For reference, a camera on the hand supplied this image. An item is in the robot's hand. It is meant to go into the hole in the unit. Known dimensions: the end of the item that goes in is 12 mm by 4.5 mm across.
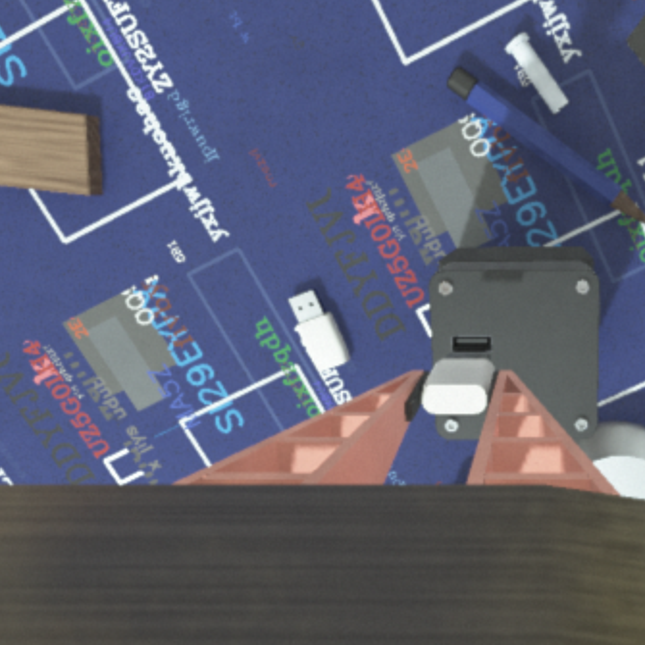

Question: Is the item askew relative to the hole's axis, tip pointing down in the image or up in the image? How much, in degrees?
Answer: 0 degrees
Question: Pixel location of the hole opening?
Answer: [471, 344]
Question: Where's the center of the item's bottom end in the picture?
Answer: [469, 361]
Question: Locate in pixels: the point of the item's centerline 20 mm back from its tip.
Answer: [461, 380]
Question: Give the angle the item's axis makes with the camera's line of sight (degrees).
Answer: 16
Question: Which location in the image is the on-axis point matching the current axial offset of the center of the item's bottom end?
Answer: [464, 361]
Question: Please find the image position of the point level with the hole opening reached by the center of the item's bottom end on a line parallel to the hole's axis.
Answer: [475, 343]
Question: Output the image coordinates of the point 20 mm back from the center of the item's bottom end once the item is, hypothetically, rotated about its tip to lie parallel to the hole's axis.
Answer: [461, 380]
